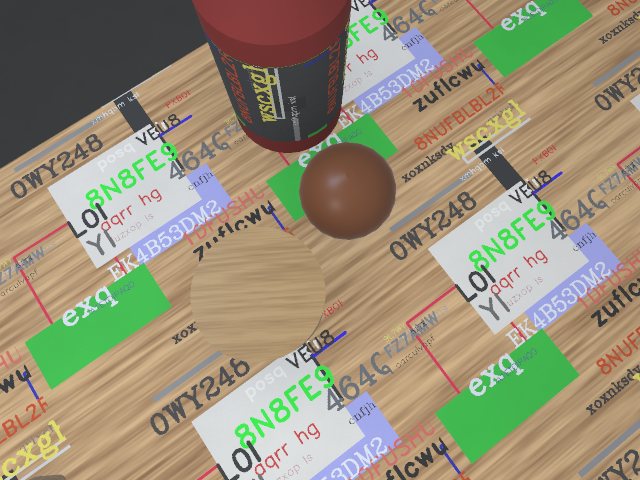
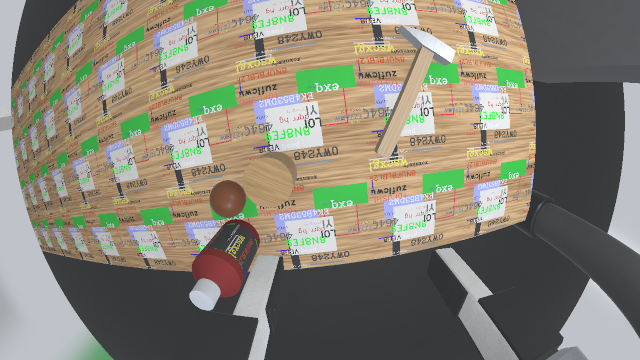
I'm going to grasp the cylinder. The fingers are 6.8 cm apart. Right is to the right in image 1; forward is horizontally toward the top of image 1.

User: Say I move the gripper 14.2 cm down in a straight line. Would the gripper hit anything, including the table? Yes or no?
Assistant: No
